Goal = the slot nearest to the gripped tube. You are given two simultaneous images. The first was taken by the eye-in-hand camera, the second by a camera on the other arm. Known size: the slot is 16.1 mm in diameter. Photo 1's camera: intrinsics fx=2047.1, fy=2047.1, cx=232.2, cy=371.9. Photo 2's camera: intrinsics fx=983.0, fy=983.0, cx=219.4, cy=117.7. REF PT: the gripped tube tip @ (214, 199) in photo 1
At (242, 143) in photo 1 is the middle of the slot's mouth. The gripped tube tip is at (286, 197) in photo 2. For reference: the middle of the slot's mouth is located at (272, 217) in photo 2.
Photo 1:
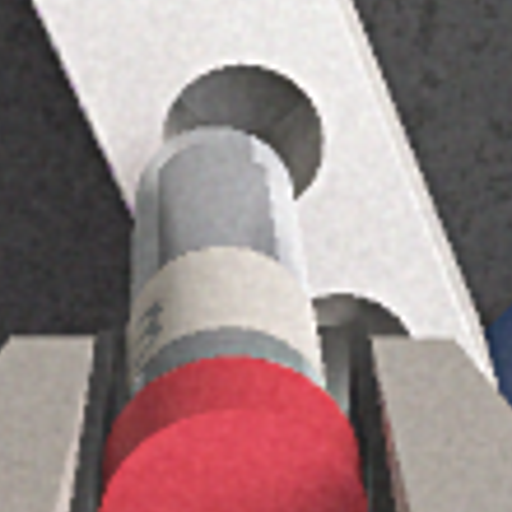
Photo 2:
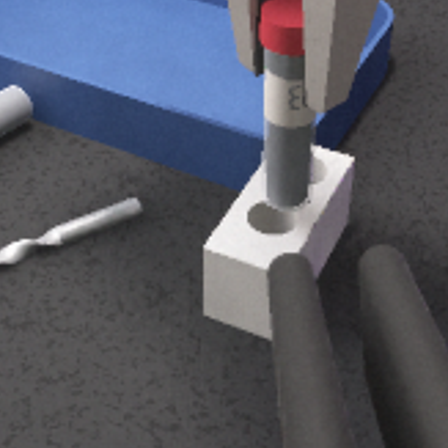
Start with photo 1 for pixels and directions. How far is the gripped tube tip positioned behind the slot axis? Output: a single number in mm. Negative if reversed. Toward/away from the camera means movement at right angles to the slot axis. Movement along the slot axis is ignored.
3

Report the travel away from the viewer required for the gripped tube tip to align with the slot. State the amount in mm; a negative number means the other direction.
-3

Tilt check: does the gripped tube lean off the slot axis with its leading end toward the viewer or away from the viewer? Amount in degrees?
0°

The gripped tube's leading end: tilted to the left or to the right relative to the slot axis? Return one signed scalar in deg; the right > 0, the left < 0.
-2

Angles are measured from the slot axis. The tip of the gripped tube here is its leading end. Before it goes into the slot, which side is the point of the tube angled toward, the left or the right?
It's angled toward the left.
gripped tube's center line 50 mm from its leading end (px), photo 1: (228, 431)
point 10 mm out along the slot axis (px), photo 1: (243, 176)
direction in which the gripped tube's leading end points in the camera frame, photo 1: [-0.03, -0.42, 0.91]
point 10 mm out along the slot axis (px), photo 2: (274, 193)
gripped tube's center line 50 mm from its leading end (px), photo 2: (292, 59)
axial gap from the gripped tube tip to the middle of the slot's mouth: 8 mm
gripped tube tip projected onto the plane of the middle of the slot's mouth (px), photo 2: (285, 217)
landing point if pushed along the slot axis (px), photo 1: (214, 171)

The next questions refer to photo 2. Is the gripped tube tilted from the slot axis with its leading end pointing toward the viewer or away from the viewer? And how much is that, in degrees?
toward, 1°
